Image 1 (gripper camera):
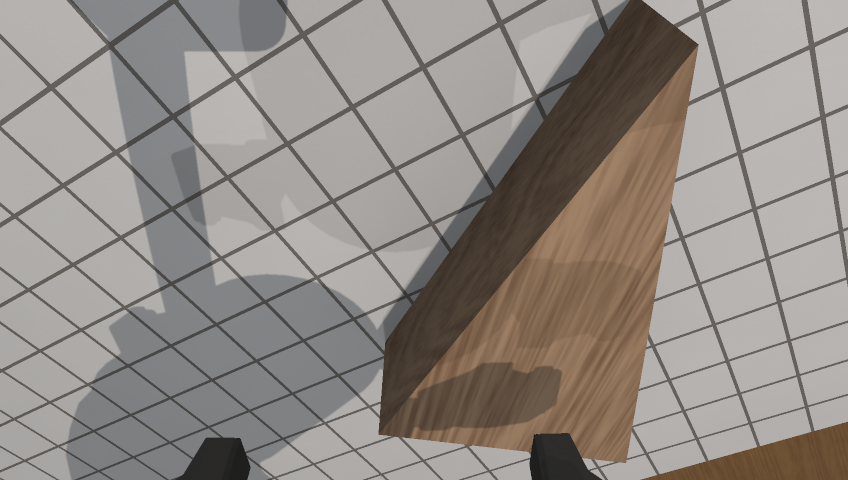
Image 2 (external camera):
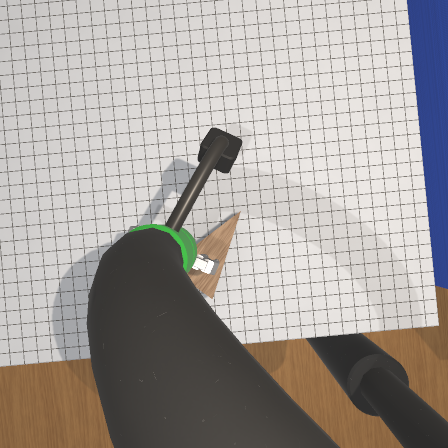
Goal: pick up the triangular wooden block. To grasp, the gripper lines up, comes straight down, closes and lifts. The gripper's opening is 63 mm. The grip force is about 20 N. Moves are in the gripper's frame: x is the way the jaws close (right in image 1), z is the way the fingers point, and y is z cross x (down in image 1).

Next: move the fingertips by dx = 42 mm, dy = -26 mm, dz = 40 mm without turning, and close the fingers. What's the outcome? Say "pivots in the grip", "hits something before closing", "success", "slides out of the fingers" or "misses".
success

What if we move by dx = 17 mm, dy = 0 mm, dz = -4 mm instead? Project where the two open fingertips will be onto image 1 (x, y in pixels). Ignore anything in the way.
(320, 466) and (613, 462)

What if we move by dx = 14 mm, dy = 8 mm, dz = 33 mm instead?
(333, 359) and (561, 356)

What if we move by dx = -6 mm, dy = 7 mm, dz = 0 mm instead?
(227, 469) and (503, 466)

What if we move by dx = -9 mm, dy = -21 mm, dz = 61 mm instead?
(252, 220) and (472, 216)

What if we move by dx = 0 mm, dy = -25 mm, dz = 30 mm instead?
(256, 278) and (521, 274)
